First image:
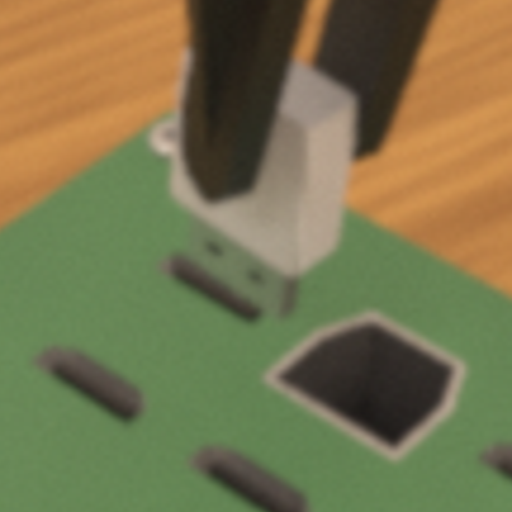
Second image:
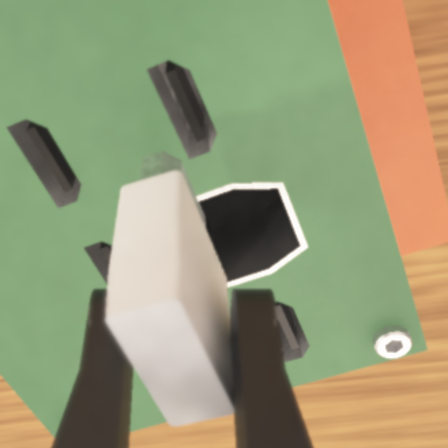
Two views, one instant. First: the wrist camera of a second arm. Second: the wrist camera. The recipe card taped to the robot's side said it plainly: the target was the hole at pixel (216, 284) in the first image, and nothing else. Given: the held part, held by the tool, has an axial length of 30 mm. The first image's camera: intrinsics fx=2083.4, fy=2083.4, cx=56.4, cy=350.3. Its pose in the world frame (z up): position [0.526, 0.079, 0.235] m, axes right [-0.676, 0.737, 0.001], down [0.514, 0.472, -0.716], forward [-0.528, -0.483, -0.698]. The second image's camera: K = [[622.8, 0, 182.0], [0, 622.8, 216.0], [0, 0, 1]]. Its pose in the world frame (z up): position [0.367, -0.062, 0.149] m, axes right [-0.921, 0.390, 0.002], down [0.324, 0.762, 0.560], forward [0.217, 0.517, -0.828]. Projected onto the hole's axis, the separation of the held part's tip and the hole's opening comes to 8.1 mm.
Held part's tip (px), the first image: (245, 280)
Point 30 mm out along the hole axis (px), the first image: (231, 78)
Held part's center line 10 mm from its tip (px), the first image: (253, 215)
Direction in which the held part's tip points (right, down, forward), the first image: [-0.01, 0.68, 0.73]
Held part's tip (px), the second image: (177, 192)
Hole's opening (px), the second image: (186, 109)
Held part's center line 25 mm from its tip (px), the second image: (174, 332)
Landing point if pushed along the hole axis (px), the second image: (177, 163)
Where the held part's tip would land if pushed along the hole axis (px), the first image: (241, 333)
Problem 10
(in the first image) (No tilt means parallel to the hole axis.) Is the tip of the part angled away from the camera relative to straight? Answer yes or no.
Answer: yes
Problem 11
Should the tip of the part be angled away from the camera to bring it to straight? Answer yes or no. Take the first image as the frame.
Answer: no
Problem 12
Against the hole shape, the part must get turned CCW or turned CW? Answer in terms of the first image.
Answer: CCW
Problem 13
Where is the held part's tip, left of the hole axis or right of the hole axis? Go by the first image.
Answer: Right
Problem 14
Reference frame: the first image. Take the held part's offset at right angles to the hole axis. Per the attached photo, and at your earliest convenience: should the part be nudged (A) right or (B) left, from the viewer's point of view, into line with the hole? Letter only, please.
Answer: B
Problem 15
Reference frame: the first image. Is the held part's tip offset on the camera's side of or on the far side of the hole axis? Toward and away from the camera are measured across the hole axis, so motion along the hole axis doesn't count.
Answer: Camera's side
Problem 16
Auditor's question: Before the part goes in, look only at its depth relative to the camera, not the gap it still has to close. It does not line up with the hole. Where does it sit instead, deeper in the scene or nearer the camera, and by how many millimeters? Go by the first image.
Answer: Nearer the camera, 8 mm
